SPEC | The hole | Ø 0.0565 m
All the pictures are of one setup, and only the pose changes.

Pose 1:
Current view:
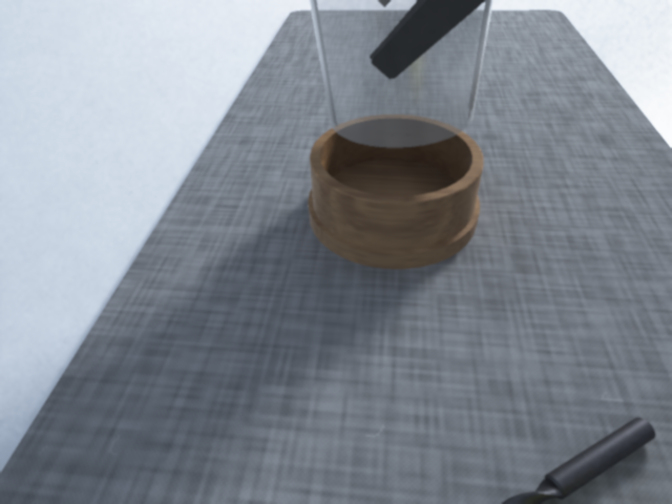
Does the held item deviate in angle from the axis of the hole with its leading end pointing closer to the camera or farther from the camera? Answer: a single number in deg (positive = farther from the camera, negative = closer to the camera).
-3
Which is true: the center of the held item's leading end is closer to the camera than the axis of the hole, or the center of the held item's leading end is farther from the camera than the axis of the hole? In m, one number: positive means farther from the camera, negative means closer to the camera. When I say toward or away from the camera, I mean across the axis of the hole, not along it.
0.0035
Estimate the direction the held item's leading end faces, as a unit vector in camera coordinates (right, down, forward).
[0.09, 0.78, 0.62]

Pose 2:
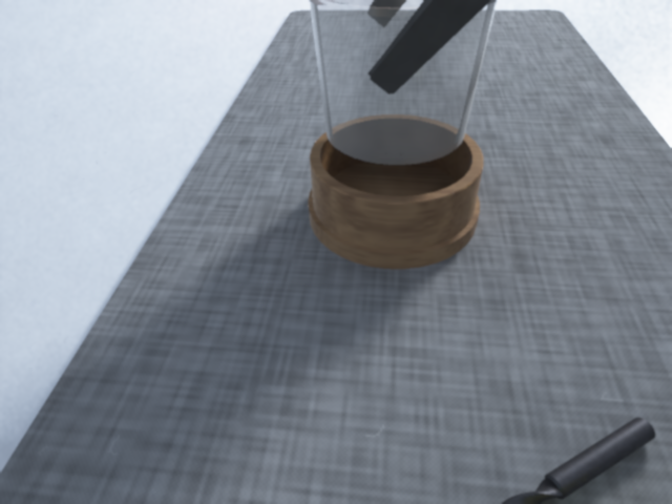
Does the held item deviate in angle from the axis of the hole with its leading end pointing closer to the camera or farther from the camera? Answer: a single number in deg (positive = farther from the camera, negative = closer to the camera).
0
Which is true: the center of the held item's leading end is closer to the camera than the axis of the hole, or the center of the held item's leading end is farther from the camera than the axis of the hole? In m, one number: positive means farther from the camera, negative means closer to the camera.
0.0041
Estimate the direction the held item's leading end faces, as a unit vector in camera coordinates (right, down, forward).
[0.03, 0.74, 0.67]

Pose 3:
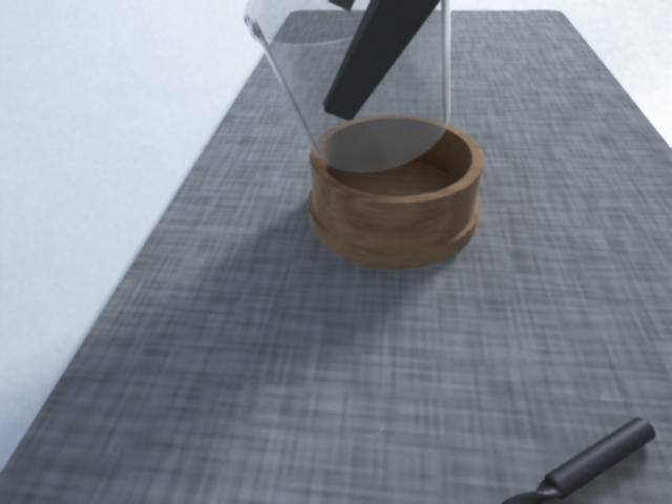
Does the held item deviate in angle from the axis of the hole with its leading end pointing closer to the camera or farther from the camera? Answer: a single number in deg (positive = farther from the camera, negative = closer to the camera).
12
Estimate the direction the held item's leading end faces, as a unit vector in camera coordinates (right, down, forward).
[0.25, 0.58, 0.77]

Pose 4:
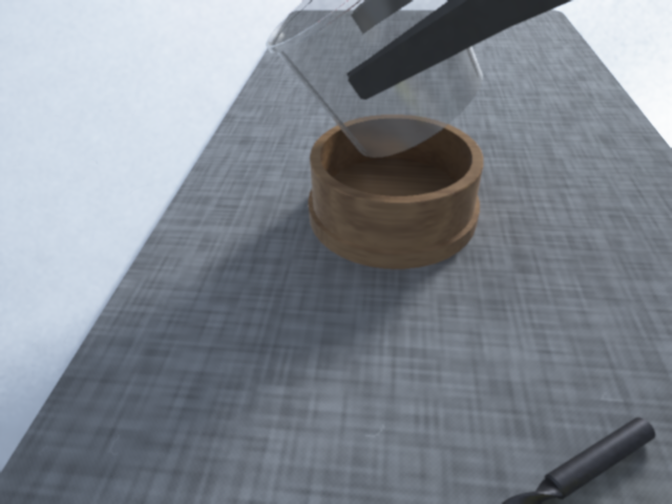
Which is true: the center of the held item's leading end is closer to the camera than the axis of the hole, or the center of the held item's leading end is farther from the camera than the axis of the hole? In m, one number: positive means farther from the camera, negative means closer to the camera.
0.0078
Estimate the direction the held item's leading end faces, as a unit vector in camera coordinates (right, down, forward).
[0.56, 0.64, 0.52]

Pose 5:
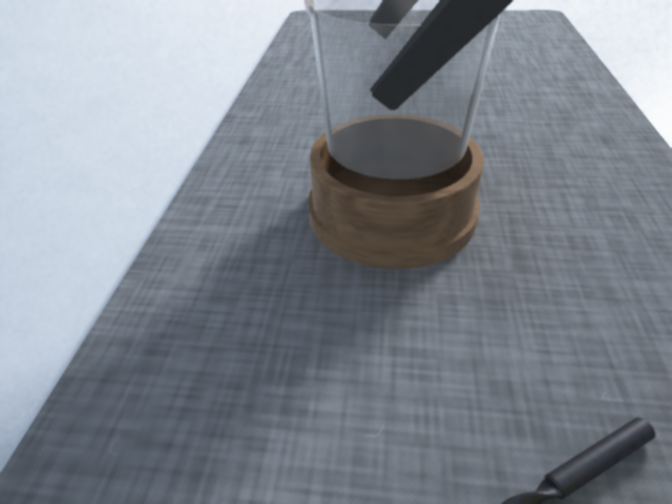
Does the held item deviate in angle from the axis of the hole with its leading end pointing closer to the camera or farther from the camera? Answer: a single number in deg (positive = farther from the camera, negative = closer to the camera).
0
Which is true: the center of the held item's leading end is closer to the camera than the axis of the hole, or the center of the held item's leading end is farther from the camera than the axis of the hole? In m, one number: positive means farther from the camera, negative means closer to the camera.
0.0000
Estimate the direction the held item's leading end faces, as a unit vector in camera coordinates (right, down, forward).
[0.03, 0.74, 0.67]

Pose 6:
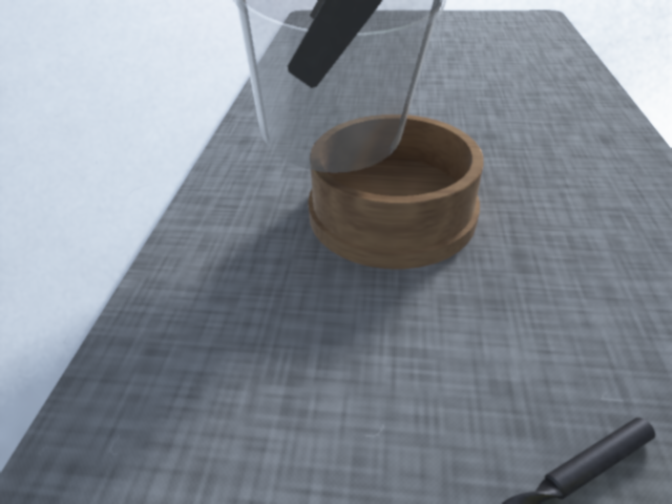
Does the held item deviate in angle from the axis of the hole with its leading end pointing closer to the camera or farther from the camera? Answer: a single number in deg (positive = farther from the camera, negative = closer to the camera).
11
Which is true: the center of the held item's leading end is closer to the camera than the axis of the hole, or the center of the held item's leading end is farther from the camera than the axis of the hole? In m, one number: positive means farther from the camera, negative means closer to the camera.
-0.0017
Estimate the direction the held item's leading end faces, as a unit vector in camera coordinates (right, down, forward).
[-0.05, 0.60, 0.80]
